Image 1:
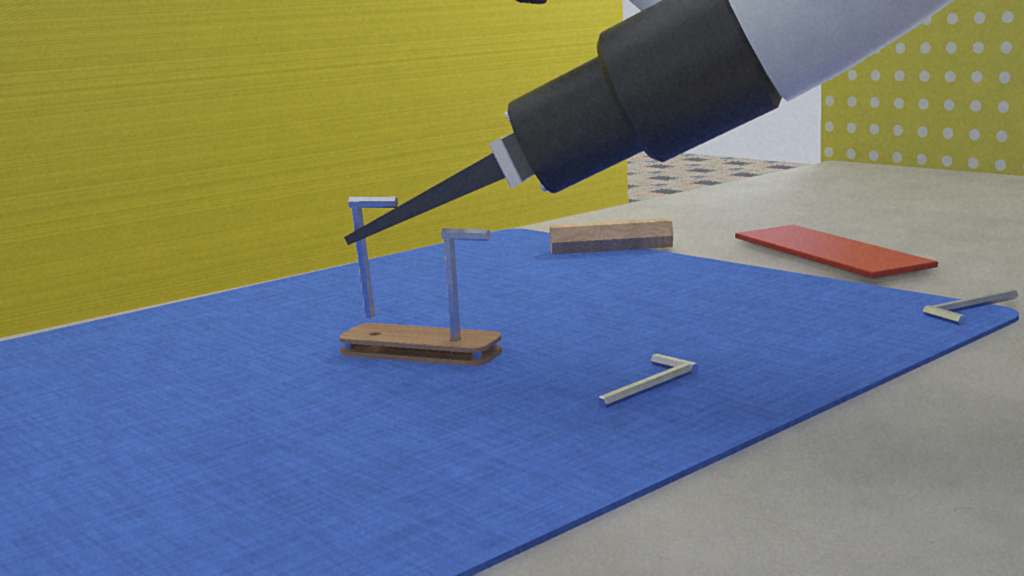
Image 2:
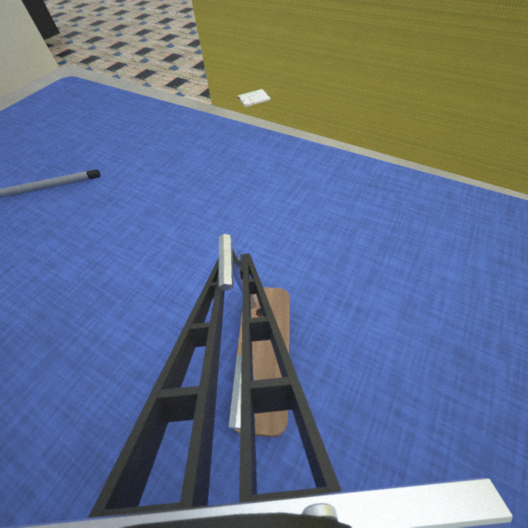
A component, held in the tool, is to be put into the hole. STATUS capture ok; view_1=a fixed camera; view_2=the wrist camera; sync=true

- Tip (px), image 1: (370, 316)
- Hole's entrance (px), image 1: (374, 333)
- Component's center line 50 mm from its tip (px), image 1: (358, 222)
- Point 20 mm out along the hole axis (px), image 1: (371, 295)
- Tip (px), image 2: (252, 305)
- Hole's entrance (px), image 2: (260, 312)
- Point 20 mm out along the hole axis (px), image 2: (258, 296)
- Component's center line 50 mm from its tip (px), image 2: (231, 257)
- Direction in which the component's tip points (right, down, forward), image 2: [0.16, 0.54, 0.82]
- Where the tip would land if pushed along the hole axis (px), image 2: (254, 312)
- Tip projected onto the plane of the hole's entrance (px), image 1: (371, 335)
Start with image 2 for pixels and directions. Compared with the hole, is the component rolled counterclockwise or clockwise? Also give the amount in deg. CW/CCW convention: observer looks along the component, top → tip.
Counterclockwise, 9 degrees
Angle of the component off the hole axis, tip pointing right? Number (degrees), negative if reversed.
6
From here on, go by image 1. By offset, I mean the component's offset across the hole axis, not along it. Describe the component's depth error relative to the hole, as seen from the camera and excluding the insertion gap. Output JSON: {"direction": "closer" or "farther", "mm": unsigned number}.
{"direction": "closer", "mm": 3.5}
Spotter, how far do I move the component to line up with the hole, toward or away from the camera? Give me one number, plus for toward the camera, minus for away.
-3.5 mm
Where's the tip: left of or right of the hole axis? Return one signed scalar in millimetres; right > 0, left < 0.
-1.6
